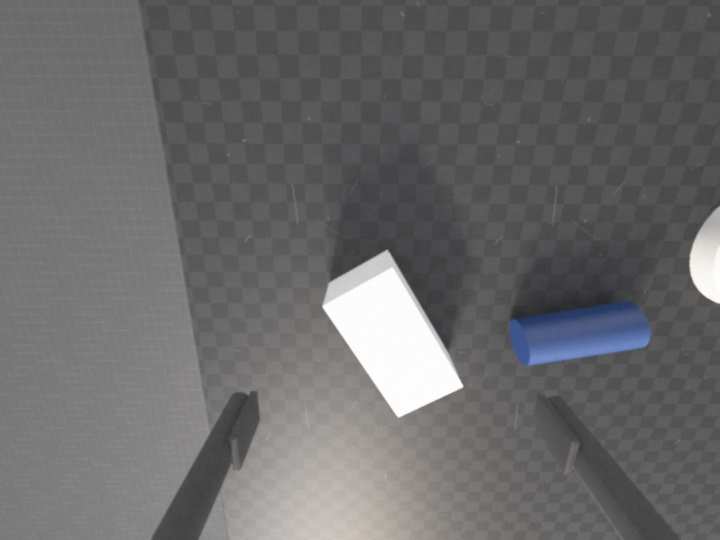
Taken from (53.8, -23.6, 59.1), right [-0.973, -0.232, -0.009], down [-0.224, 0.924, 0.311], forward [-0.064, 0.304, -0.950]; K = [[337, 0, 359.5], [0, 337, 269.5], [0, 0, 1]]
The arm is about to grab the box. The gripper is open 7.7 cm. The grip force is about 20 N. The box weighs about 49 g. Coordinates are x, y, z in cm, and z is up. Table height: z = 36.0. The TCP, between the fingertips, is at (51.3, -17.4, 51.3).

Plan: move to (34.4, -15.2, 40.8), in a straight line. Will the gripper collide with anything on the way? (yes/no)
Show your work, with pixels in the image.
Path of the gripper's tip: (396, 406) to (629, 370)
Height above the table: 15.3 cm to 4.8 cm
Nothing is in the way.
Answer: no

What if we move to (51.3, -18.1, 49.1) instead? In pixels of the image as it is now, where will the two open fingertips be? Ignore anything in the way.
(281, 341) and (510, 344)

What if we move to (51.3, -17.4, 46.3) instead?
(293, 322) and (476, 324)

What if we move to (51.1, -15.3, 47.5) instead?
(285, 382) and (474, 384)

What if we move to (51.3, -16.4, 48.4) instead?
(278, 372) and (485, 375)

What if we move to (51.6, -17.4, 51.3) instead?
(249, 403) and (524, 406)

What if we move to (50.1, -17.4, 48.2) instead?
(317, 353) and (525, 356)

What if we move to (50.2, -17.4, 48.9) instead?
(311, 362) and (529, 365)
